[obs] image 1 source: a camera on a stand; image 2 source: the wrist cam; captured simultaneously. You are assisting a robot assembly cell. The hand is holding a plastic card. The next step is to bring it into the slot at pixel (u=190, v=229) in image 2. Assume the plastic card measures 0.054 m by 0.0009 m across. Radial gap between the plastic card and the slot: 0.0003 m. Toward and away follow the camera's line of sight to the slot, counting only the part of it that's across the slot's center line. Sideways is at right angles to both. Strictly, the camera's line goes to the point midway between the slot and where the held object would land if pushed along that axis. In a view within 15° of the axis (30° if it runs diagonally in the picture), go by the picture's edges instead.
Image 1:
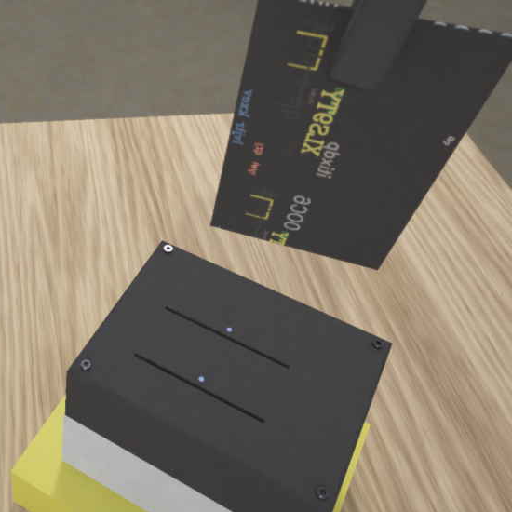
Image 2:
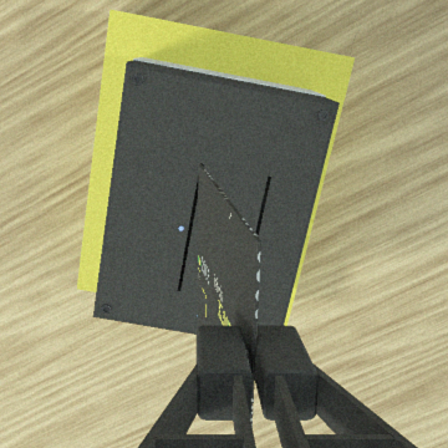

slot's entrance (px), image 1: (225, 336)
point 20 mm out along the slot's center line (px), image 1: (236, 307)
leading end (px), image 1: (291, 246)
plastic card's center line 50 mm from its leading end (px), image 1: (336, 135)
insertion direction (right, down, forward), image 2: [0.01, -0.41, 0.91]

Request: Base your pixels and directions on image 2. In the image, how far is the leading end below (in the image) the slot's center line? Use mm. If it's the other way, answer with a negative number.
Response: -9.2

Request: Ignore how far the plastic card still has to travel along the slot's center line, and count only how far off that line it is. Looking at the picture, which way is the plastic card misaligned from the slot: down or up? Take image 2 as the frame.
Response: Up

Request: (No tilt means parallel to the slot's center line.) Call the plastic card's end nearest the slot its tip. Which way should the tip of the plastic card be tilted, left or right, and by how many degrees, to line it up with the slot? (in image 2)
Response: Right, 8 degrees

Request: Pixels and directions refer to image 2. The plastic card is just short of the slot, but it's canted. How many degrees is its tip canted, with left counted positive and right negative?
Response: +8°
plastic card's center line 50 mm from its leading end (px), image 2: (225, 301)
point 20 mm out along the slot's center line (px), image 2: (189, 242)
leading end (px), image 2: (199, 247)
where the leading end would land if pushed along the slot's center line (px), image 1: (245, 350)

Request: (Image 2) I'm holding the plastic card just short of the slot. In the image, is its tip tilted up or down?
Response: Up
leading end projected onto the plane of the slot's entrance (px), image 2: (199, 207)
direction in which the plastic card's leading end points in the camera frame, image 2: [-0.13, -0.43, 0.89]

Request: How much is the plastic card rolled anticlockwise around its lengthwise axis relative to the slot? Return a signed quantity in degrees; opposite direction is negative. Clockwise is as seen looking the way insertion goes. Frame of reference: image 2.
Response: +10
